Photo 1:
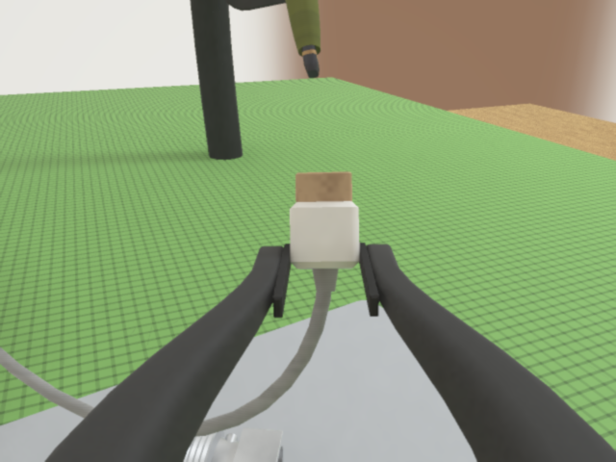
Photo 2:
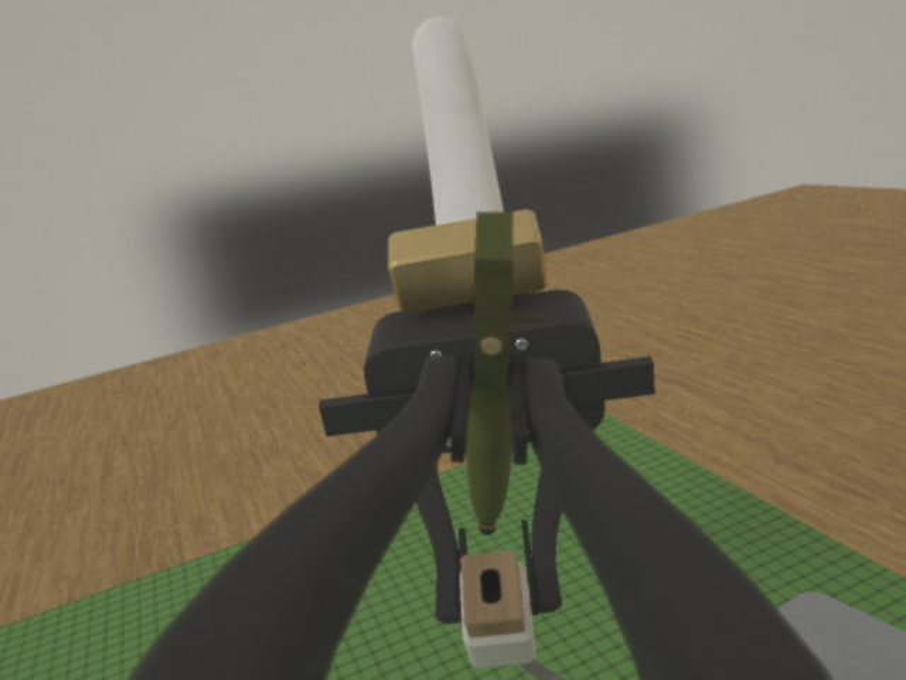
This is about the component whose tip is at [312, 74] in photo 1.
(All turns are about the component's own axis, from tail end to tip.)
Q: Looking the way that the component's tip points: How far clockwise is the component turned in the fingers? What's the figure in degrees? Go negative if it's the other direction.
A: 0

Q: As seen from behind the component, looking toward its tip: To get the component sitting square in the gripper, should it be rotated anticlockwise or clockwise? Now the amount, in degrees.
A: 0°
